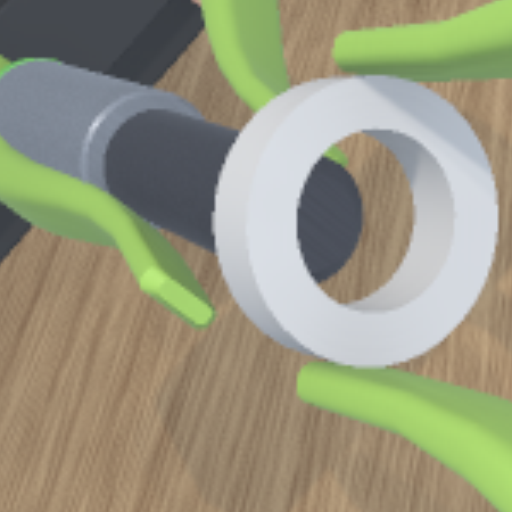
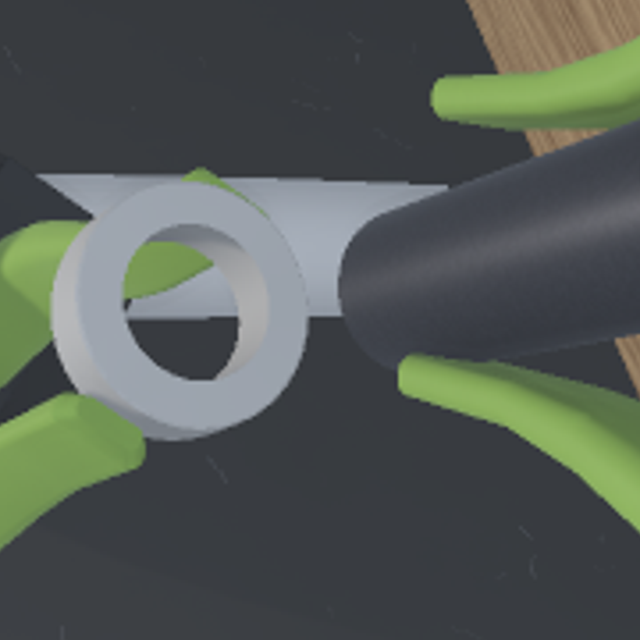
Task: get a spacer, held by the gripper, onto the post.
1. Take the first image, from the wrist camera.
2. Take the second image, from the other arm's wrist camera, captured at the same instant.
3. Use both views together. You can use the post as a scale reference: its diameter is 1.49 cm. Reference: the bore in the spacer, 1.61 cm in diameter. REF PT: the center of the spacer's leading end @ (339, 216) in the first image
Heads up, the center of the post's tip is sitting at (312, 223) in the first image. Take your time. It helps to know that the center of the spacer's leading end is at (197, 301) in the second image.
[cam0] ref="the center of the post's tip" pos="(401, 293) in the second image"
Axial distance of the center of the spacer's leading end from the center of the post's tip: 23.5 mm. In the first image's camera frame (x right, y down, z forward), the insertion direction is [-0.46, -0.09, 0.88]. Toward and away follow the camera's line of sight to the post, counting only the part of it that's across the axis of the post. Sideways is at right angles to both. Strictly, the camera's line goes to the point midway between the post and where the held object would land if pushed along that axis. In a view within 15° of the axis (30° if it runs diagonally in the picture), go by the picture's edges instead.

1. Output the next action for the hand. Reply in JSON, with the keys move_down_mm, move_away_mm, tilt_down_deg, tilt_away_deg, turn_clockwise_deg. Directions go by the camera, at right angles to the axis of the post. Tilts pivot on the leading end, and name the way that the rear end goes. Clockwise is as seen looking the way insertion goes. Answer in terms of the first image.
{"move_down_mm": 1.7, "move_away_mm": 10.4, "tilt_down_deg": 7, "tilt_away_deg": 1, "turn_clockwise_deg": 0}
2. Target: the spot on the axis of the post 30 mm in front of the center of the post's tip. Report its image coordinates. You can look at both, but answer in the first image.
(459, 281)
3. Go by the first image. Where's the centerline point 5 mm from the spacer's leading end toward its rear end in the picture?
(366, 219)
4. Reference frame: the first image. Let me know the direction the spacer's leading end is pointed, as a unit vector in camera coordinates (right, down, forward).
[-0.48, 0.03, 0.88]
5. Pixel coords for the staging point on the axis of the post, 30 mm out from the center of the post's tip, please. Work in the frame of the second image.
(266, 330)
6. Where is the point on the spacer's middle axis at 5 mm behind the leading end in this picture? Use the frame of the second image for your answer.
(177, 312)
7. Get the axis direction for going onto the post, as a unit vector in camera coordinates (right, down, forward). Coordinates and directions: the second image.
[0.49, -0.23, -0.84]
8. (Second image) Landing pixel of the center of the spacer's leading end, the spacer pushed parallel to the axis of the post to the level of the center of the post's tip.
(297, 267)
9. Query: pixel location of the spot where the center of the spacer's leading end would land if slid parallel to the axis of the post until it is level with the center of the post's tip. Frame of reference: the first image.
(235, 178)
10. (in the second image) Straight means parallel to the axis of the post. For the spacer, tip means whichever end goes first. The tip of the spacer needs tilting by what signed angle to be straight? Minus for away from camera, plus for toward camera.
+5°
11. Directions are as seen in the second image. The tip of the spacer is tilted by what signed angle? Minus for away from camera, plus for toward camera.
-5°
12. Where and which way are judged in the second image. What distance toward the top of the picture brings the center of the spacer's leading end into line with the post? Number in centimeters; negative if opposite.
-0.49
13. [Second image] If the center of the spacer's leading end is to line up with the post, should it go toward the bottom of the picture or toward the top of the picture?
down
